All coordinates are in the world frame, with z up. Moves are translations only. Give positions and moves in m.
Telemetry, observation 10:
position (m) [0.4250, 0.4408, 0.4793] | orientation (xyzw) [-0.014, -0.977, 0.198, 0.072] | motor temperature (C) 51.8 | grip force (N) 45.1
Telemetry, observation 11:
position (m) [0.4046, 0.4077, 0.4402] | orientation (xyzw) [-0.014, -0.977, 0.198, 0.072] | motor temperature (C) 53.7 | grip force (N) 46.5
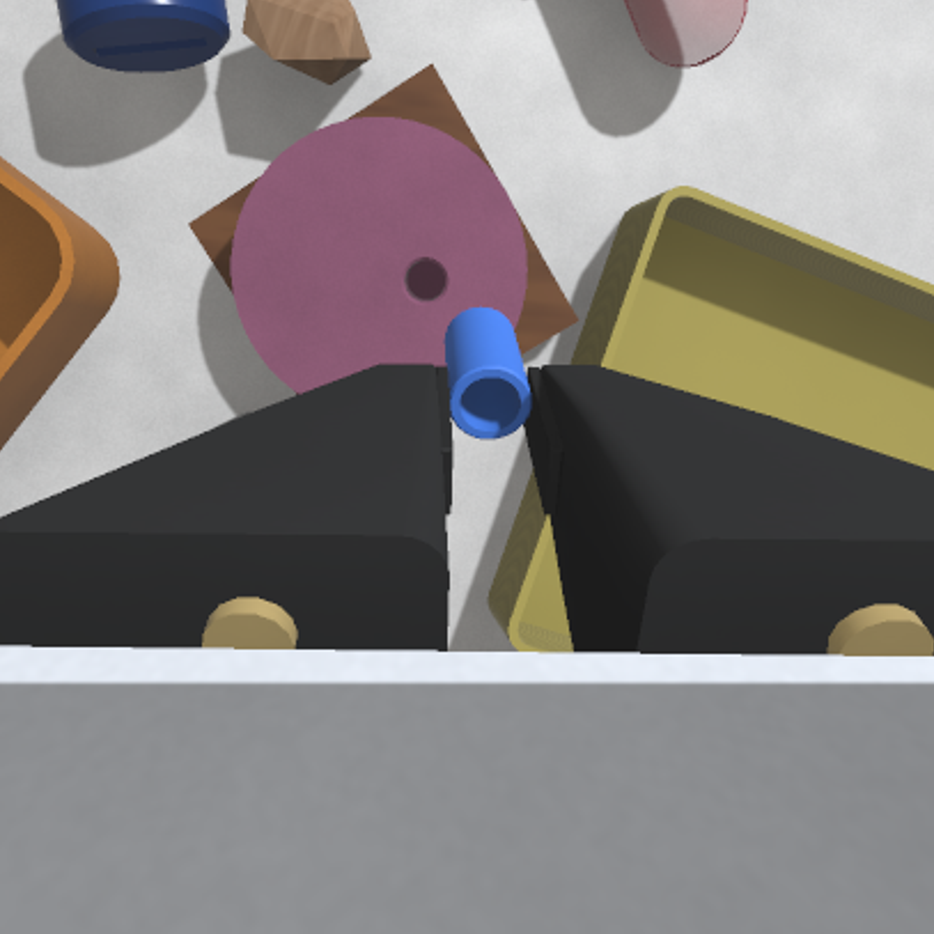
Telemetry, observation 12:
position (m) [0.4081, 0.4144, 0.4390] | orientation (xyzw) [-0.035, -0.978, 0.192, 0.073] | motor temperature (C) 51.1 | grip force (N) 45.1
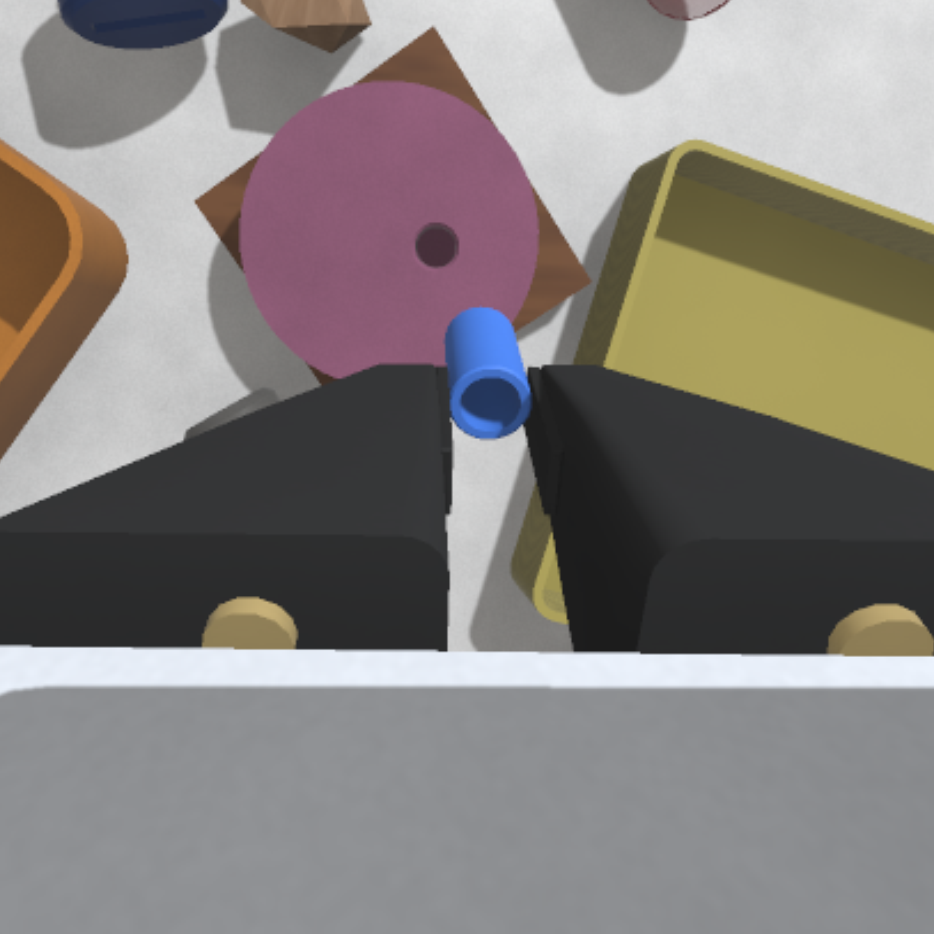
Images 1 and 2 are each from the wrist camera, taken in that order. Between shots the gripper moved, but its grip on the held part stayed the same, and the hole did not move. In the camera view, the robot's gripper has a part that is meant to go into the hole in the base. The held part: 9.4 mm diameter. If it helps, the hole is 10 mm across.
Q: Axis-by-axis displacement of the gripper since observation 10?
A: [-0.0169, -0.0264, -0.0403]
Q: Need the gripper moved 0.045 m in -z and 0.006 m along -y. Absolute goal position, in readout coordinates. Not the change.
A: [0.4081, 0.4084, 0.3940]
